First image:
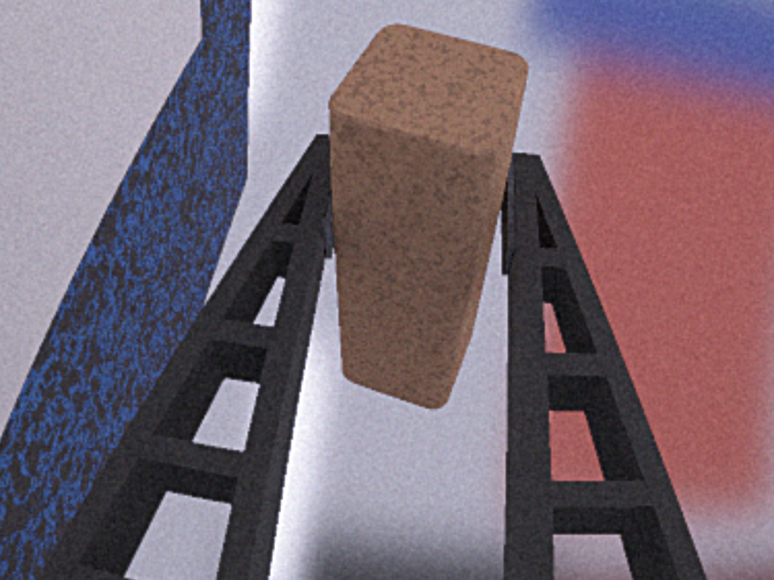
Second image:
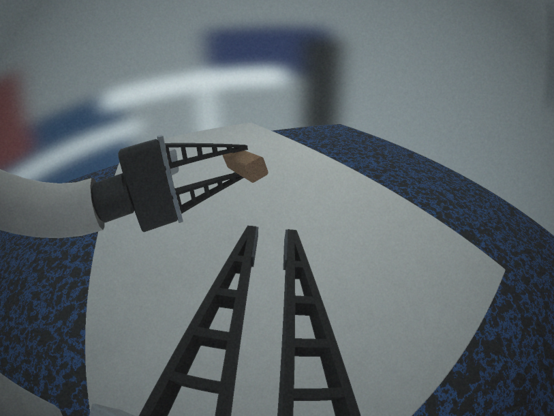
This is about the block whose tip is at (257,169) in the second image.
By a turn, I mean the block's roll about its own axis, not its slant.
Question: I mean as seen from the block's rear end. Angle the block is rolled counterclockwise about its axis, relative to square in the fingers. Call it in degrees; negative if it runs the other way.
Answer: -15
